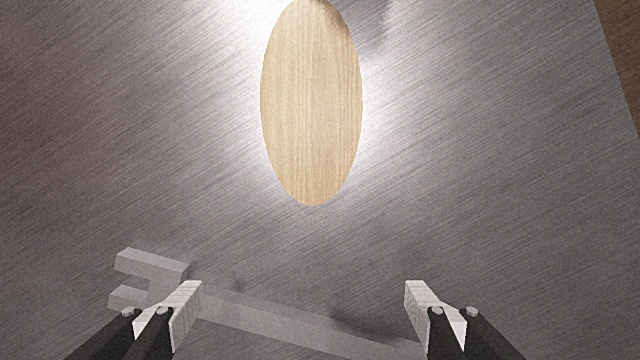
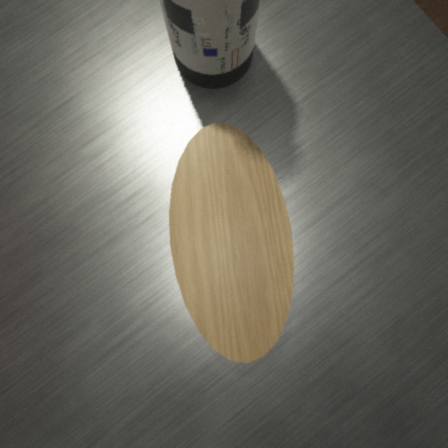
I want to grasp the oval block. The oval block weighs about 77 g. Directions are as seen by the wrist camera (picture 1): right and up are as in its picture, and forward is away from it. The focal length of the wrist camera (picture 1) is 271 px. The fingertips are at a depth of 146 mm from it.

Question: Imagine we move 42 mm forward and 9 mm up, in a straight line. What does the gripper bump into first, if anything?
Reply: Nothing

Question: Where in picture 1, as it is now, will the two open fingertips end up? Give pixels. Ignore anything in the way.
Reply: (229, 255) and (386, 255)

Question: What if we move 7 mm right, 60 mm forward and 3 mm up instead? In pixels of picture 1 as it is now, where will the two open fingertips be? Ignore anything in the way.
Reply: (246, 256) and (389, 256)

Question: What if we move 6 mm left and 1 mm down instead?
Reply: (192, 295) and (393, 295)

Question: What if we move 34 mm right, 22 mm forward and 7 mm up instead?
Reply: (272, 267) and (447, 267)

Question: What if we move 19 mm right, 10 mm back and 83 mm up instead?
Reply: (233, 137) and (449, 136)

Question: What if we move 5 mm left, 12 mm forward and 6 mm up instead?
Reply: (204, 275) and (390, 275)

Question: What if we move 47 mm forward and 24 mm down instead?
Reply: (231, 300) and (384, 300)

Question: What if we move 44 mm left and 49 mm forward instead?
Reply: (172, 265) and (322, 265)
